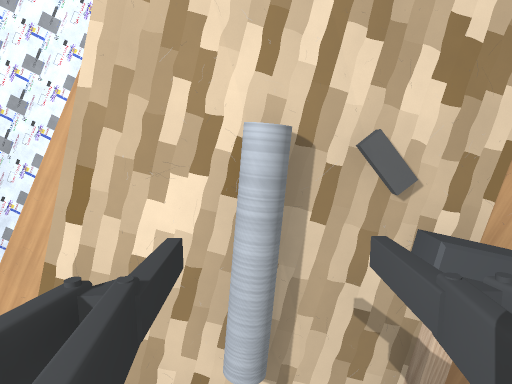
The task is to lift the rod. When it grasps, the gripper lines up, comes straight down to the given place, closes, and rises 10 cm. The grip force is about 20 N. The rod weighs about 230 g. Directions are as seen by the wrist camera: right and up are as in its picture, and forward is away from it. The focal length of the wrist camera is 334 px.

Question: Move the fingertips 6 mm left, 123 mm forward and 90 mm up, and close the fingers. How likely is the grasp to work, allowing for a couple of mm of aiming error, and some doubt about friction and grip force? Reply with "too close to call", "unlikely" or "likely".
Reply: unlikely
